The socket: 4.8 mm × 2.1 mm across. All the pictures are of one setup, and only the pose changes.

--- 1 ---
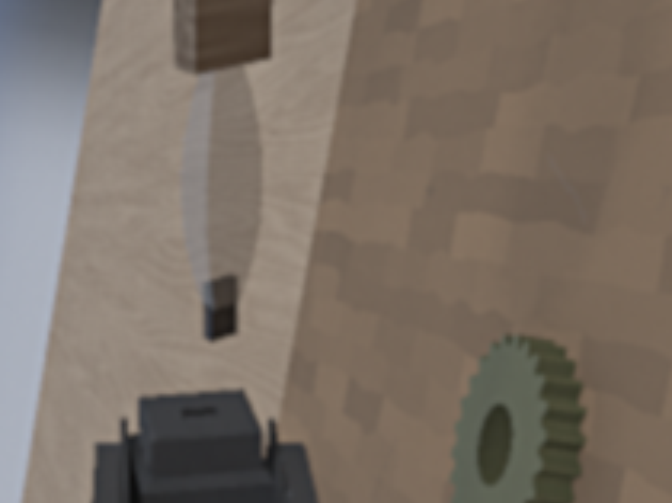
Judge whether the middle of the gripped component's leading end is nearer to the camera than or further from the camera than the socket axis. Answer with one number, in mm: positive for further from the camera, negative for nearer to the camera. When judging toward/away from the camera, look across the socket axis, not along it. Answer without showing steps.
2
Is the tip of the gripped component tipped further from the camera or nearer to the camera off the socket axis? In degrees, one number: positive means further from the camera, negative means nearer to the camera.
0
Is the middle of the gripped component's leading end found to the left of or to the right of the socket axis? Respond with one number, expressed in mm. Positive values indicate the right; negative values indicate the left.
2
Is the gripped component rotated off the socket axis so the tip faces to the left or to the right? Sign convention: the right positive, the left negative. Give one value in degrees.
1
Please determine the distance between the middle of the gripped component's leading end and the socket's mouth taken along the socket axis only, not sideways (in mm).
10

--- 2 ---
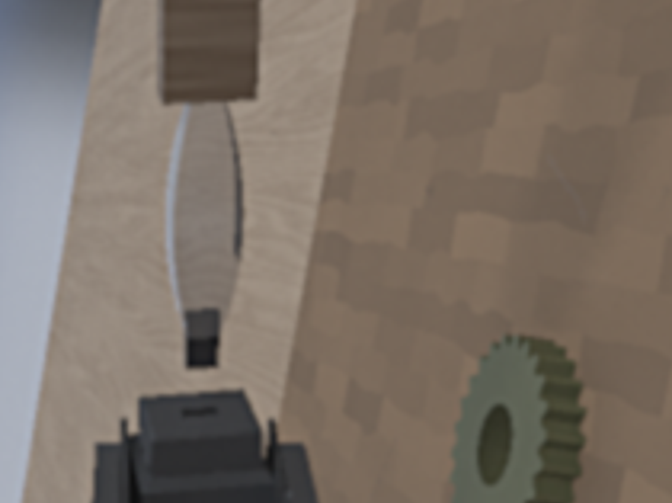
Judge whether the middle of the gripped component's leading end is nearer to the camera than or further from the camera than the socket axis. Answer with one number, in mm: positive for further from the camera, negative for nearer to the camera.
0
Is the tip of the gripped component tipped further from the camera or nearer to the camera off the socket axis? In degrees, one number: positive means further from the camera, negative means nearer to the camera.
0
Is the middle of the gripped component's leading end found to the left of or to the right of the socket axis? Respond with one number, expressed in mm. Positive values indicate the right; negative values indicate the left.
0
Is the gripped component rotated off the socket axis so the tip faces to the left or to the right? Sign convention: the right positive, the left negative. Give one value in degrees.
0
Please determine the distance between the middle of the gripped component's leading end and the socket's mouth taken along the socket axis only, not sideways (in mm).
6

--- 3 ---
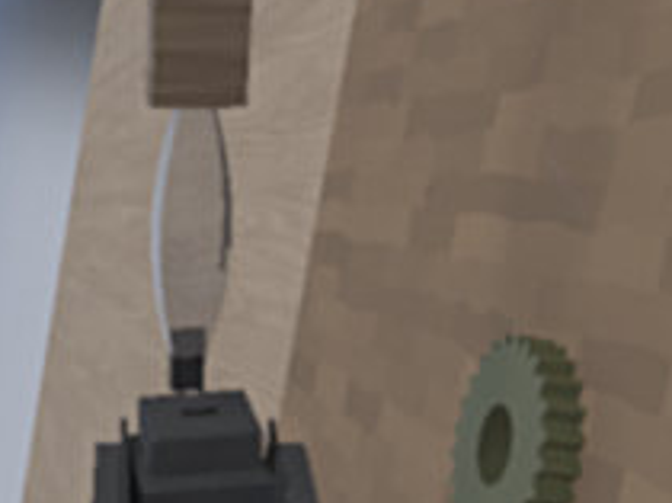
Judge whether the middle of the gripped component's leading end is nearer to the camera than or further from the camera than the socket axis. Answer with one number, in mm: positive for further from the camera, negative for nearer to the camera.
-6
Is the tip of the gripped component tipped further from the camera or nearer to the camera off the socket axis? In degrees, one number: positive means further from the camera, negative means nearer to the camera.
-7
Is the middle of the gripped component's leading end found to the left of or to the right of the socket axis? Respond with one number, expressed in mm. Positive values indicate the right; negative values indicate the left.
-2
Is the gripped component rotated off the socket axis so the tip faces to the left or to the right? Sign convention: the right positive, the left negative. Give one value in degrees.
-1
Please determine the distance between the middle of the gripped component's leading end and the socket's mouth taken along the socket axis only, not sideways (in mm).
6

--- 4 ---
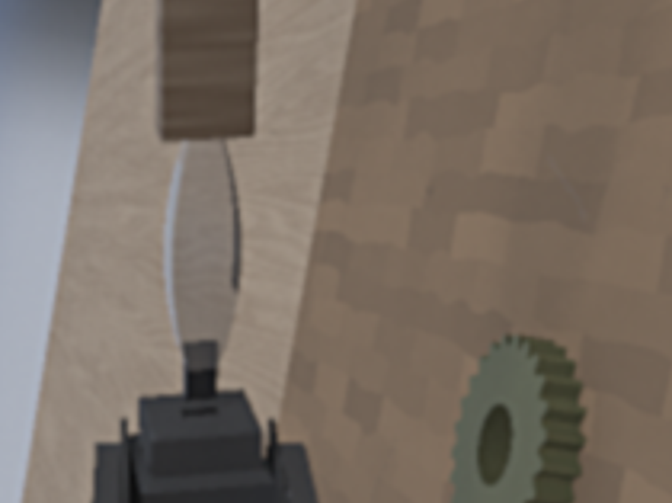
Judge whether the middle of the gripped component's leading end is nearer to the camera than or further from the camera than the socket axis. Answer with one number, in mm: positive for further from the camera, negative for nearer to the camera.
0
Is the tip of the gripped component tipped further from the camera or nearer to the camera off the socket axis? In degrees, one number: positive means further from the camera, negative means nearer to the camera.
0
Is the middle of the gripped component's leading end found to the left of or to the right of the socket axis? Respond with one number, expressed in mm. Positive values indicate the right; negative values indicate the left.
0
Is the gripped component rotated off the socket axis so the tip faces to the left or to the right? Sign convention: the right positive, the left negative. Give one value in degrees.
0
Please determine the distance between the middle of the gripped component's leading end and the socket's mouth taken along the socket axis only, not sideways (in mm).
2

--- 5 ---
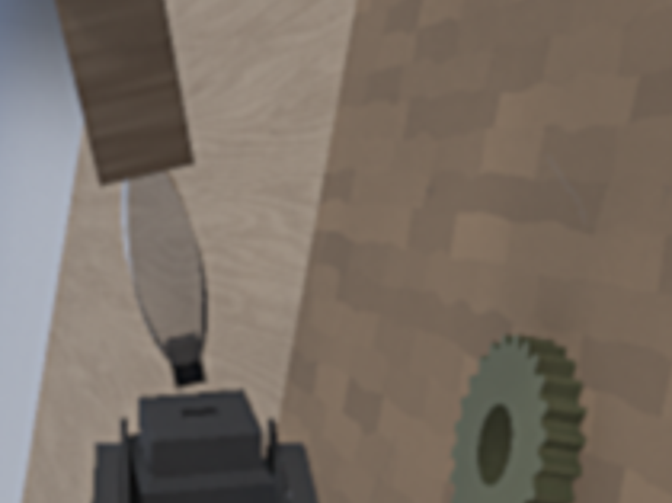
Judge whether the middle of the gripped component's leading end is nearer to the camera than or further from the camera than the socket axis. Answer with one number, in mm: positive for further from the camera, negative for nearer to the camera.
3
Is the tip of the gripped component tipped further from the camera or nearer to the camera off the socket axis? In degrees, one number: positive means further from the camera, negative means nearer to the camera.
17
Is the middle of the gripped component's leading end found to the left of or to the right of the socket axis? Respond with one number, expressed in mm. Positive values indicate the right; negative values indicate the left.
-1
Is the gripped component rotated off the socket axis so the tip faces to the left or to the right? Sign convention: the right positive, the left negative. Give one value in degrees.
9
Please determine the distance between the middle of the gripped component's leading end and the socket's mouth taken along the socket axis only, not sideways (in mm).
3

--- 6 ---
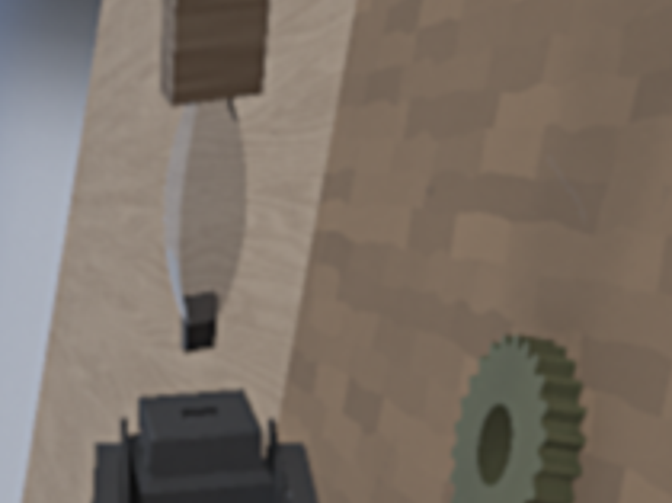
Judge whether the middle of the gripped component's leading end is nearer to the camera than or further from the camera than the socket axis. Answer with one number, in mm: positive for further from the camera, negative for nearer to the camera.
2
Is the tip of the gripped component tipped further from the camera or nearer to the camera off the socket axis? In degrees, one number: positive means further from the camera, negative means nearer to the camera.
8
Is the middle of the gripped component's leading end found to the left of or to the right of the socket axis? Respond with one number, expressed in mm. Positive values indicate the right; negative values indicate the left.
0
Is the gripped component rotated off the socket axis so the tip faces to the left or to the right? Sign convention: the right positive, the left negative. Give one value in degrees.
-2
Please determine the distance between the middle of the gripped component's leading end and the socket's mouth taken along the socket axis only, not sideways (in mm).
8

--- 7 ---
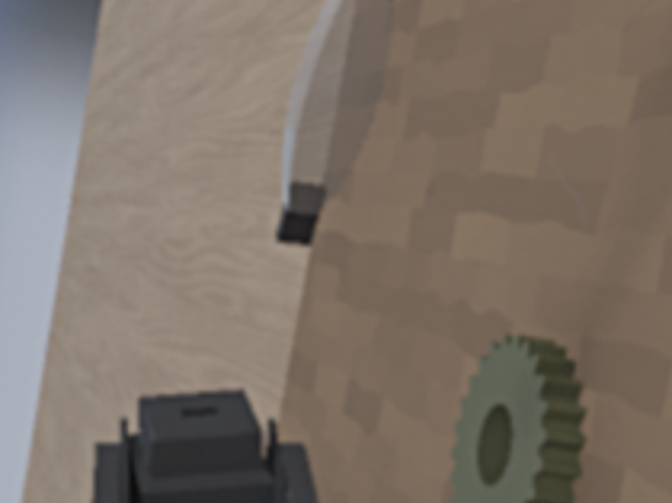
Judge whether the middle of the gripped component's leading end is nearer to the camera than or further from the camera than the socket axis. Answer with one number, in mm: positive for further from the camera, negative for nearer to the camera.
2
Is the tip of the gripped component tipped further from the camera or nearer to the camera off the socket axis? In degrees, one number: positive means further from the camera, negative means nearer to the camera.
6
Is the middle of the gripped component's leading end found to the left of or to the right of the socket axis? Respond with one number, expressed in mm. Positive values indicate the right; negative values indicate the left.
11
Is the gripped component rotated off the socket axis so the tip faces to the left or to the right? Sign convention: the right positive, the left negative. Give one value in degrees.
-12
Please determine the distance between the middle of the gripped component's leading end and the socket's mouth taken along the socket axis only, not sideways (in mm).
23

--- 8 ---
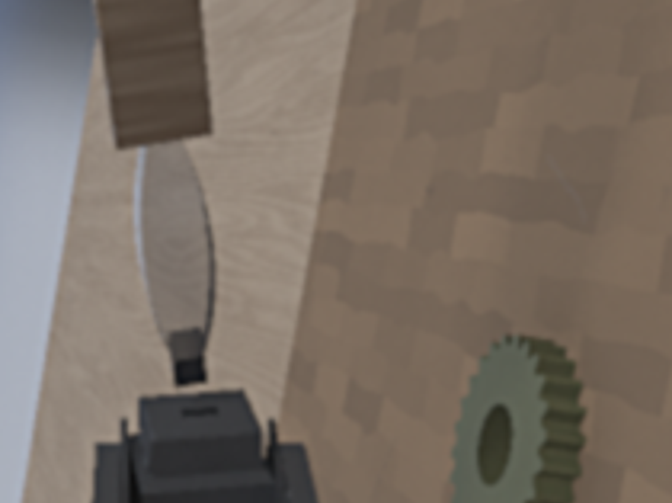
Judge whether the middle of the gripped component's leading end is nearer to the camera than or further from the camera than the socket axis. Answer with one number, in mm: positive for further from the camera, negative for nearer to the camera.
0
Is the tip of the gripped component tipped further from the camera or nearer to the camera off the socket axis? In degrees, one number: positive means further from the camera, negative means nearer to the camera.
9
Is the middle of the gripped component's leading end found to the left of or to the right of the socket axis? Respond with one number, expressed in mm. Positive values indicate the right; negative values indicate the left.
-1
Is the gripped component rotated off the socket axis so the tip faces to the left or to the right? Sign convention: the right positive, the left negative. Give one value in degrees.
6
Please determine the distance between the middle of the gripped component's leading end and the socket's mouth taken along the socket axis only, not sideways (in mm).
4
